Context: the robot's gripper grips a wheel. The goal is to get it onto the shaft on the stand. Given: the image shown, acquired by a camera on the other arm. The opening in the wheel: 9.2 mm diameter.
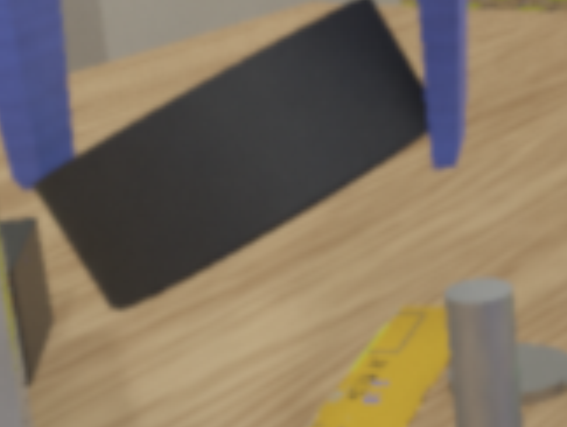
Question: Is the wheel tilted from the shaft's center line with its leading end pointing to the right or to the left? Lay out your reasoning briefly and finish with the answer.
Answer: Leading end at (281, 214)
10 mm back along its center line: (238, 143)
If it were straight, that would be at (272, 135)
The difference has a component of 36.0 px to the left
At about 8.46 px/mm, that's 36.0 / 8.46 = 4.3 mm
Its tail end leans asin(4.3 / 10) = 25° that way, so its leading end points to the right
Answer: Right
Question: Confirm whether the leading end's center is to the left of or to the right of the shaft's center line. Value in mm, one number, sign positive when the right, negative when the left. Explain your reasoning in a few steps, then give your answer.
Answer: Leading end at (281, 214), shaft at (478, 290)
Gap along the axis ≈ 11.6 mm
Pushed straight on, it lands at (292, 303)
Its miss has a component of 186.5 px to the left
Scale that way ≈ 8.12 px/mm
Offset = 186.5 / 8.12 = 23.0 mm
Answer: -23.0
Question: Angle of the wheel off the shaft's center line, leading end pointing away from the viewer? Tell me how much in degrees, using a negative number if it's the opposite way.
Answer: -12
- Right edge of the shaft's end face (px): (512, 286)
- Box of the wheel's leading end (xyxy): [115, 119, 443, 315]
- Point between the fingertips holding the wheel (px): (248, 169)
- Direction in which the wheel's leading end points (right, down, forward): [0.49, 0.86, 0.15]
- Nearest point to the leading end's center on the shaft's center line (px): (471, 201)
